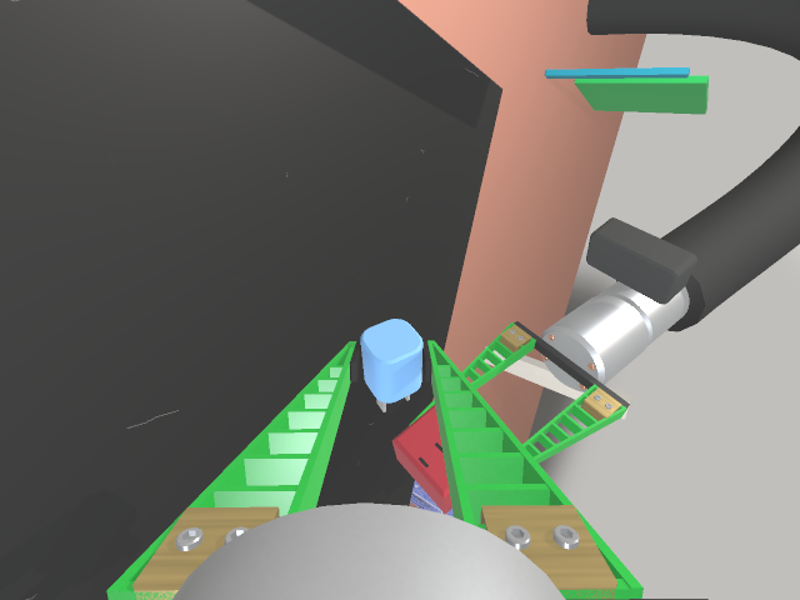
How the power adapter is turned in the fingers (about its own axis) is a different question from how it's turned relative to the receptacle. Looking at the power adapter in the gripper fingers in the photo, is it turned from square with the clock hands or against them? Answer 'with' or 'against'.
against

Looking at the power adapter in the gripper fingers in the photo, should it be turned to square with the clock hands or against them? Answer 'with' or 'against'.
with

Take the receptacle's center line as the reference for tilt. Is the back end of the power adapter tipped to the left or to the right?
right

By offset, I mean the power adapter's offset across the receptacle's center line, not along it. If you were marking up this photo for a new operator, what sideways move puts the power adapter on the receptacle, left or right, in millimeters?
Right, 15 mm

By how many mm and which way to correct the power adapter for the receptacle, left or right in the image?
15 mm right

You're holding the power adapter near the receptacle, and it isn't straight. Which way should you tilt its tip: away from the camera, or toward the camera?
away

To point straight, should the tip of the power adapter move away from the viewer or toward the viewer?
away

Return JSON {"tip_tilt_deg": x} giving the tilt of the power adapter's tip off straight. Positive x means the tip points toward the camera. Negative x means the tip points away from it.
{"tip_tilt_deg": 5}

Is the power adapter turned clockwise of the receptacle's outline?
Yes.

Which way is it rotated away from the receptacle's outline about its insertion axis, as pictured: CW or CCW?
CW

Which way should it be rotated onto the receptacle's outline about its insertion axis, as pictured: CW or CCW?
CCW

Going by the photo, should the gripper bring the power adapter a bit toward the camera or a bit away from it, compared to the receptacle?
A bit toward the camera, 3 mm.

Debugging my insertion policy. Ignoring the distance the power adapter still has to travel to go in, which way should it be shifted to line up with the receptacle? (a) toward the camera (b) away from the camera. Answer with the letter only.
a

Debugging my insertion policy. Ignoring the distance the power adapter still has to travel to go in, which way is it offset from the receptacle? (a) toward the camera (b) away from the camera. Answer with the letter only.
b
